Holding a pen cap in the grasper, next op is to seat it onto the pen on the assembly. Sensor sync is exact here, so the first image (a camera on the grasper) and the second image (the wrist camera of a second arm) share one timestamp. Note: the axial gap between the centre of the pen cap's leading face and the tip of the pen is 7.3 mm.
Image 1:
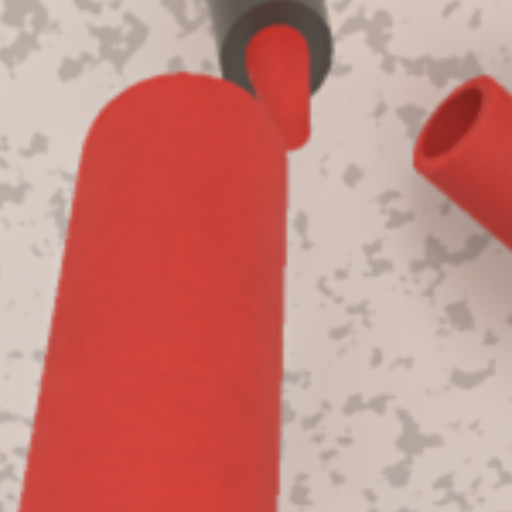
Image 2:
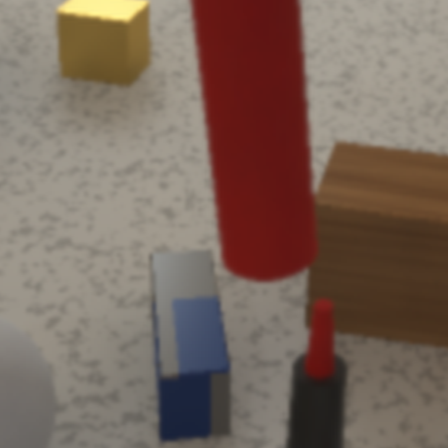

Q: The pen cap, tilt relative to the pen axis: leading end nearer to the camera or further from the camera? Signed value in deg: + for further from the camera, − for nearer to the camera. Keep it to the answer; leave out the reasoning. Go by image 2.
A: 1
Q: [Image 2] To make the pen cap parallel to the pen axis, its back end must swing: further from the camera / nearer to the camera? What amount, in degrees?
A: further, 1°
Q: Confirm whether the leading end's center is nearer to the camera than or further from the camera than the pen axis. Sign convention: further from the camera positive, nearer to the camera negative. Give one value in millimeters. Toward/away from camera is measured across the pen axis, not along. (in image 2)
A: 1
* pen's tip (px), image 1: (291, 132)
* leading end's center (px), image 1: (183, 171)
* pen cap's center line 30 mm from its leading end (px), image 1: (152, 476)
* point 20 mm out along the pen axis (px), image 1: (324, 302)
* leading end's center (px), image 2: (270, 254)
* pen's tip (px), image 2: (323, 304)
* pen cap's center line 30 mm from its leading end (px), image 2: (250, 44)
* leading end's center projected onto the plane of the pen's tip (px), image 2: (268, 299)
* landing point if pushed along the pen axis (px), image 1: (177, 114)
